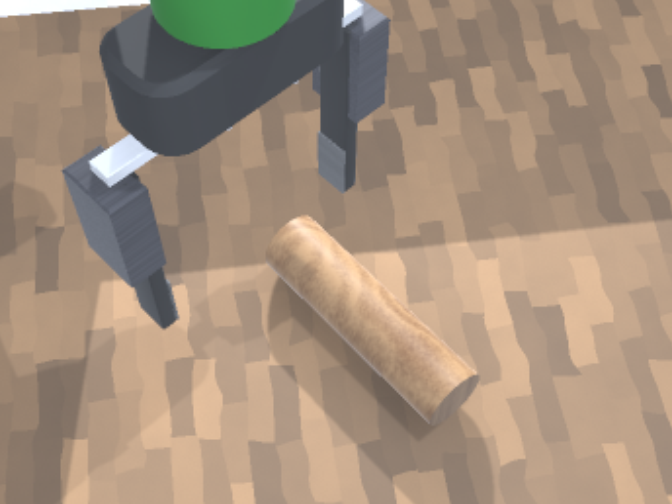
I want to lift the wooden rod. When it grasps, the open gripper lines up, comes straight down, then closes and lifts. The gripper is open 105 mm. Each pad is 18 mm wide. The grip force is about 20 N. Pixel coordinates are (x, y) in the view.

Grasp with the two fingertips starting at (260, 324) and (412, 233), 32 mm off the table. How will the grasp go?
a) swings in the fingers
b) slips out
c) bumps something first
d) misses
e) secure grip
b
